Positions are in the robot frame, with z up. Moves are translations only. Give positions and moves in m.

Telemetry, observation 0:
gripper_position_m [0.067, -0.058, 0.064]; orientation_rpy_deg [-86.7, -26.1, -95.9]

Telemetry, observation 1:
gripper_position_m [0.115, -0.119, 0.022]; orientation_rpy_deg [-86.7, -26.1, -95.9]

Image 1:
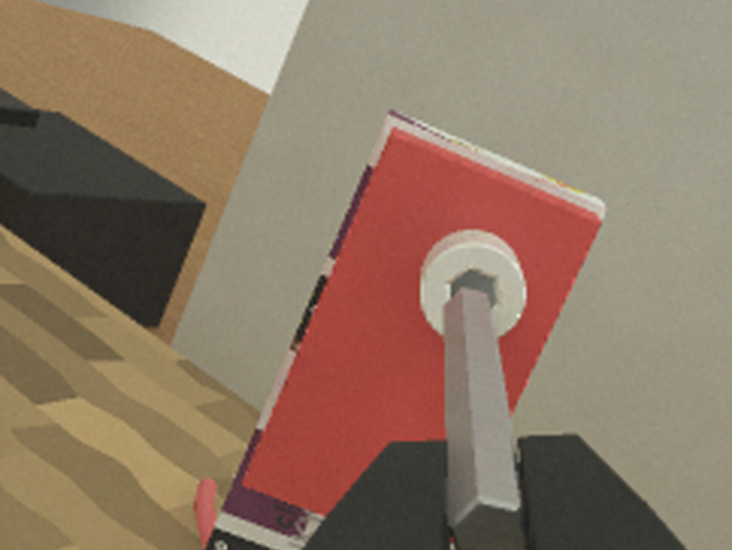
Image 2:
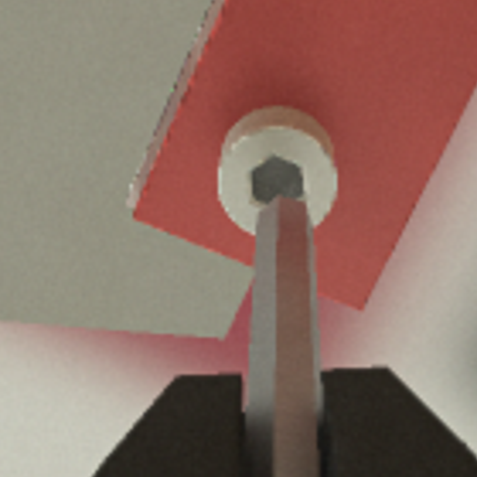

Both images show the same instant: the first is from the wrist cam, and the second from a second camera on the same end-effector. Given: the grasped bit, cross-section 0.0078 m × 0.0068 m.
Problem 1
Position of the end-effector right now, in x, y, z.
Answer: [0.115, -0.119, 0.022]
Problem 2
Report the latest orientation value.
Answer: [-86.7, -26.1, -95.9]
